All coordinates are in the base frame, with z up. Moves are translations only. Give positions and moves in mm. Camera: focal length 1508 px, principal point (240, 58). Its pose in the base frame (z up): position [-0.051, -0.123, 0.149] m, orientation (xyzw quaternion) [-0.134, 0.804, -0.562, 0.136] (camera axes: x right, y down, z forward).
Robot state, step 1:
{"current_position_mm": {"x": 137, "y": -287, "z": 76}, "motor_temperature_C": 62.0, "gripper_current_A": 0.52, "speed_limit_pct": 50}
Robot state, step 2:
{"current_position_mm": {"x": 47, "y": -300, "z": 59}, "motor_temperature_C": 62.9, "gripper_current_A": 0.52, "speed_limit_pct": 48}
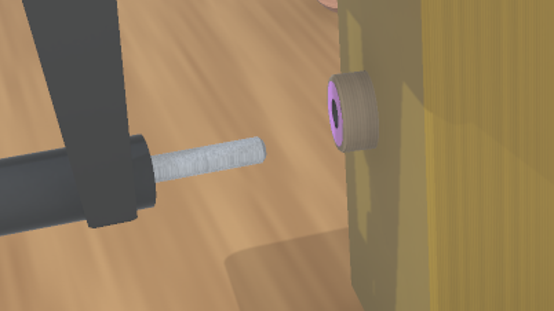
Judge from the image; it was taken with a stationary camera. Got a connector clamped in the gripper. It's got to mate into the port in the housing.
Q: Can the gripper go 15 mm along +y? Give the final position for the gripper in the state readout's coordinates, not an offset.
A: {"x": 47, "y": -285, "z": 59}
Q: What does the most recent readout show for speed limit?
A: 48%
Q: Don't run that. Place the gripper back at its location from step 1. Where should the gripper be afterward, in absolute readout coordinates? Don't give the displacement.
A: {"x": 137, "y": -287, "z": 76}
